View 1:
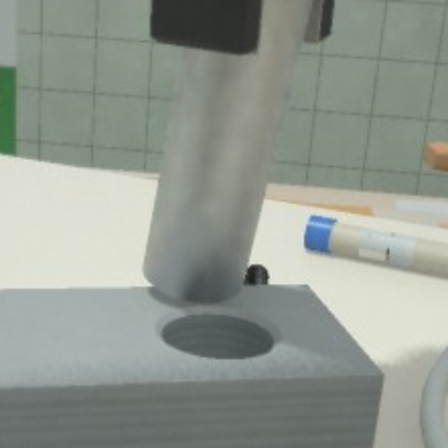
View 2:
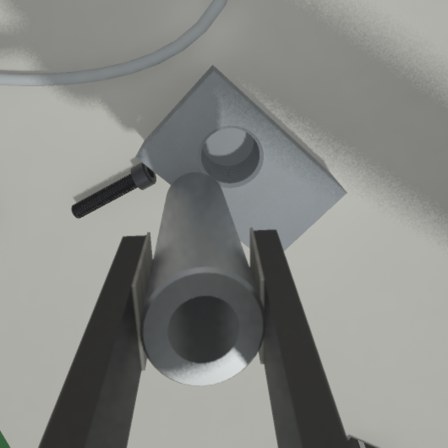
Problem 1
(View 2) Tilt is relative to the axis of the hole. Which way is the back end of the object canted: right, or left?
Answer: It's canted right.
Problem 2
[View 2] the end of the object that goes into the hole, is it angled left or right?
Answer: left
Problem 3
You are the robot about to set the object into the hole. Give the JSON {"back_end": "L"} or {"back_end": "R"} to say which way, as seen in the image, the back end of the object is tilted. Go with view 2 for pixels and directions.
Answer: {"back_end": "R"}
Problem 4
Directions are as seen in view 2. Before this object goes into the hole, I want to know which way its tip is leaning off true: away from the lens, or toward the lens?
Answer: Away from the lens
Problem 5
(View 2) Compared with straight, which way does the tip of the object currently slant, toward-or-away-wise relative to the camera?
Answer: Away from the camera
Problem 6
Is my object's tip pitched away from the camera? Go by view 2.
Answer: Yes.
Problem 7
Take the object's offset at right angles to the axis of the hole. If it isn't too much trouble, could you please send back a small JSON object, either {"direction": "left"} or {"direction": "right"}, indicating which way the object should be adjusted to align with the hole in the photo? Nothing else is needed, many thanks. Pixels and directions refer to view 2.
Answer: {"direction": "right"}
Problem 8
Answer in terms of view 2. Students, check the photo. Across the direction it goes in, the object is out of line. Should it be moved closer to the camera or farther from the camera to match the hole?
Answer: Closer
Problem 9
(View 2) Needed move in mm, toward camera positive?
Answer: 17.8 mm
